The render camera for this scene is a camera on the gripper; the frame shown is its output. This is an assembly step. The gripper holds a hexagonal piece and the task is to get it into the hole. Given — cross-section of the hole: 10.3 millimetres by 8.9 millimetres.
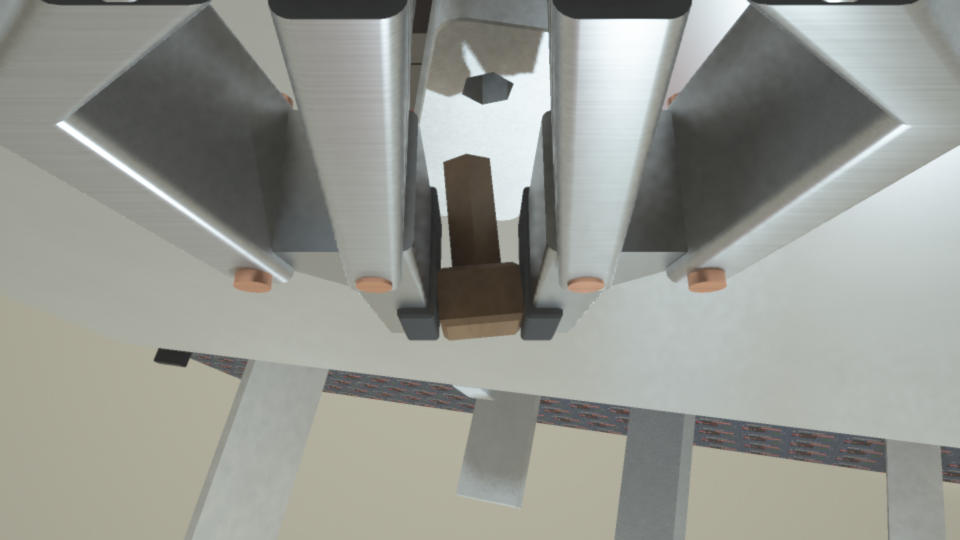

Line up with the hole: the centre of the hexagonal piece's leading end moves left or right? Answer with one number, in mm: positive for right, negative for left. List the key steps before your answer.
Tip at (466, 166), hole at (487, 89)
Gap along the axis ≈ 13.3 mm
Pushed straight in, it lands at (467, 105)
Its miss has a component of 20.4 px left
Scale that way ≈ 5.22 px/mm
Offset = 20.4 / 5.22 = 3.9 mm
So: 3.9
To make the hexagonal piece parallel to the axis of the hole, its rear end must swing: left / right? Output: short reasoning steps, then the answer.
Tip at (466, 166)
30 mm back along its center line: (481, 321)
If it were straight, that would be at (465, 319)
The difference has a component of 16.2 px right
At about 5.76 px/mm, that's 16.2 / 5.76 = 2.8 mm
Its rear end leans asin(2.8 / 30) = 5° that way, so its tip points left
So: left
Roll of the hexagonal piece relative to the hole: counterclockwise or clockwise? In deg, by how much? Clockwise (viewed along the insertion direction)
11 degrees counterclockwise
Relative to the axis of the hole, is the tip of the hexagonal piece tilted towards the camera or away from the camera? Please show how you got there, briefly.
Tip at (466, 166)
30 mm back along its center line: (481, 321)
If it were straight, that would be at (465, 319)
The difference has a component of 2.3 px away from the camera
At about 1.54 px/mm, that's 2.3 / 1.54 = 1.5 mm
Its rear end leans asin(1.5 / 30) = 3° that way, so its tip points towards the camera
So: towards
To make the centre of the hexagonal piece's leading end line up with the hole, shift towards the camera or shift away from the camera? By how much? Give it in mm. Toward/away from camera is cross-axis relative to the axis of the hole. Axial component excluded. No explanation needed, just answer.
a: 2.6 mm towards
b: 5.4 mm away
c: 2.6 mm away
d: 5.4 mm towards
d
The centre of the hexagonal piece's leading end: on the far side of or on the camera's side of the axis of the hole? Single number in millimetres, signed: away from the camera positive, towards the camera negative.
5.4
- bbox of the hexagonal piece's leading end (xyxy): [443, 154, 489, 177]
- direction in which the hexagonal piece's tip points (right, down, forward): [-0.09, -0.95, 0.29]
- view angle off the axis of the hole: 54 degrees
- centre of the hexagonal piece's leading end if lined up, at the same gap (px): (487, 151)
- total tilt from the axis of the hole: 6 degrees
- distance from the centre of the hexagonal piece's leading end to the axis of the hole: 6.7 mm
